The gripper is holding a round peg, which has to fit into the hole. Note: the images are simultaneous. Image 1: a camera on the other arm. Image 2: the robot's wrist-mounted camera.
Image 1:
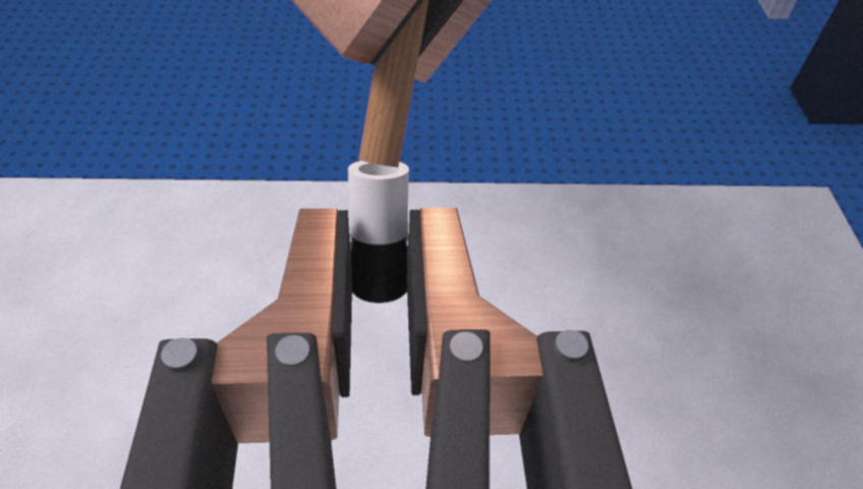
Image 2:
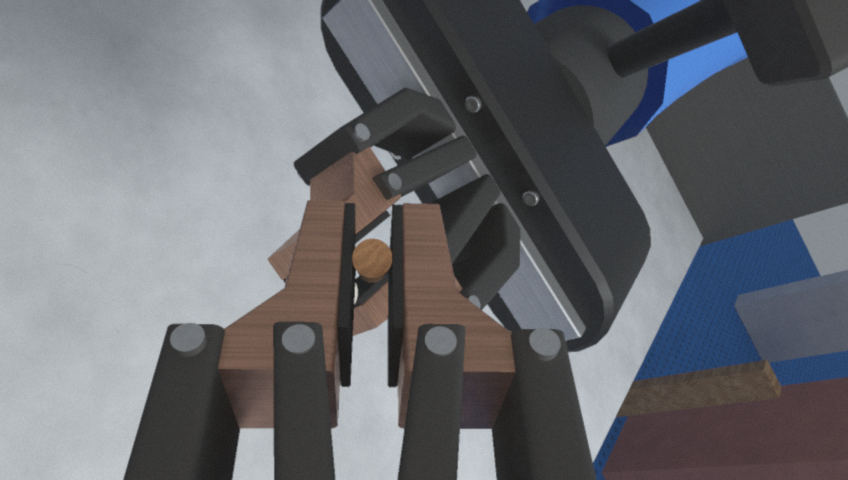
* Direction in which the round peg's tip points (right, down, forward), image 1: [-0.19, 0.97, 0.17]
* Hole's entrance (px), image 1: (378, 168)
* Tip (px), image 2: (372, 268)
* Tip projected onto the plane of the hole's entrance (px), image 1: (379, 187)
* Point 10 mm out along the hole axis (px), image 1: (378, 111)
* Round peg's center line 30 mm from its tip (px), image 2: (372, 261)
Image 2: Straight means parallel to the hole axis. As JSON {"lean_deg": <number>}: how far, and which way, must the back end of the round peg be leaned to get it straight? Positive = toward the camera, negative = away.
{"lean_deg": -18.2}
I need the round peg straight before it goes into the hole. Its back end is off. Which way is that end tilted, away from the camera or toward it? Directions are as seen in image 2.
Toward the camera.
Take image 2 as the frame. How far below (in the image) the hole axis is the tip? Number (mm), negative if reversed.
-5
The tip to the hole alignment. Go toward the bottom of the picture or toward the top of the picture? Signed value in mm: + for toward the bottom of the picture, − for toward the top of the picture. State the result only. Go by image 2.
5
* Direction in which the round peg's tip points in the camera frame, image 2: [-0.08, 0.09, 0.99]
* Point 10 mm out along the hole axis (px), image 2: (347, 292)
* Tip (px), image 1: (378, 163)
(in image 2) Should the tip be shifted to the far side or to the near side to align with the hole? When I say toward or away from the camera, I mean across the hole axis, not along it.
Near side
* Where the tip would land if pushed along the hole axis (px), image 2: (366, 269)
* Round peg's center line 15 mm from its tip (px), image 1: (395, 67)
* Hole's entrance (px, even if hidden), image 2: (335, 292)
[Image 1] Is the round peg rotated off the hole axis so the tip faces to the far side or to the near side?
Near side
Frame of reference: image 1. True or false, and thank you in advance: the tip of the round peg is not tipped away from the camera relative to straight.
True
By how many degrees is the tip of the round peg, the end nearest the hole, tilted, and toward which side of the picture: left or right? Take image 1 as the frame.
10.4° to the left
